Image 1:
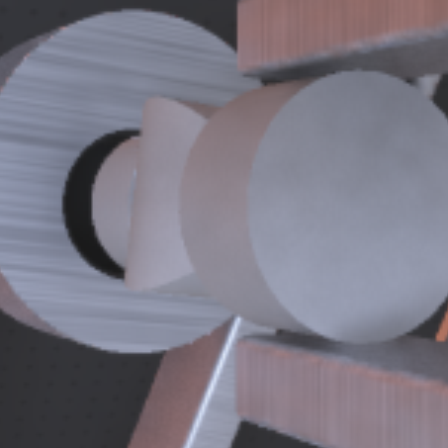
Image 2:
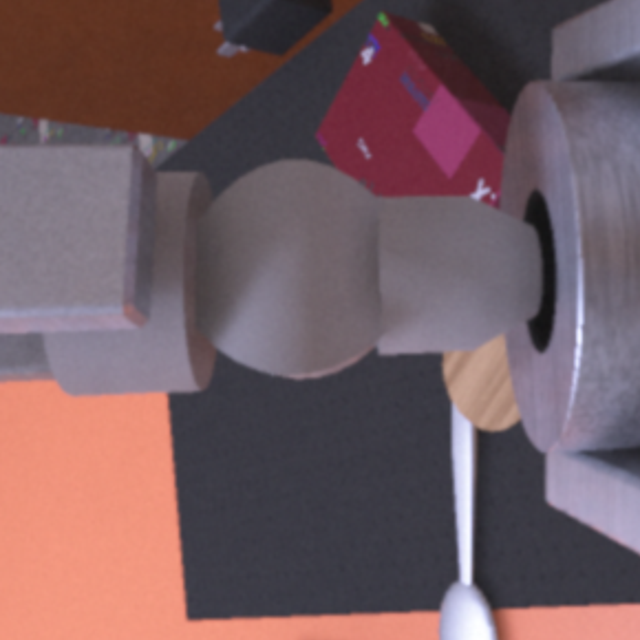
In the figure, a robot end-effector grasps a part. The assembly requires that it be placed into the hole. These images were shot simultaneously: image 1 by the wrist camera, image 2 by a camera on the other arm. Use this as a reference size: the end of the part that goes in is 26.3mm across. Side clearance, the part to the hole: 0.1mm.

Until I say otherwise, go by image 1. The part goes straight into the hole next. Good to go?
Yes. It's lined up and straight, so push it straight in.
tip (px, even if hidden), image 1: (135, 204)
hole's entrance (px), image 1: (133, 204)
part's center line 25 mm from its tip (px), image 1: (195, 205)
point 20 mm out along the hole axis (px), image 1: (180, 204)
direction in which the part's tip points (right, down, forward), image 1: [-0.41, 0.04, 0.91]
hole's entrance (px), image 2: (537, 270)
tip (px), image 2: (531, 271)
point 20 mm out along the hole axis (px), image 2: (421, 274)
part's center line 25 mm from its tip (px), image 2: (386, 275)
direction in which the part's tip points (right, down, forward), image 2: [0.99, -0.02, 0.16]
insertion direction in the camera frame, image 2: [0.99, -0.02, 0.16]
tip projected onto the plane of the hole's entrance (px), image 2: (537, 270)
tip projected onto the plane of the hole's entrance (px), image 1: (133, 204)
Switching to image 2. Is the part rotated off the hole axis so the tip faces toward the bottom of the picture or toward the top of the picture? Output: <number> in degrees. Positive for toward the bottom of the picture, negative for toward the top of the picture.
0.0
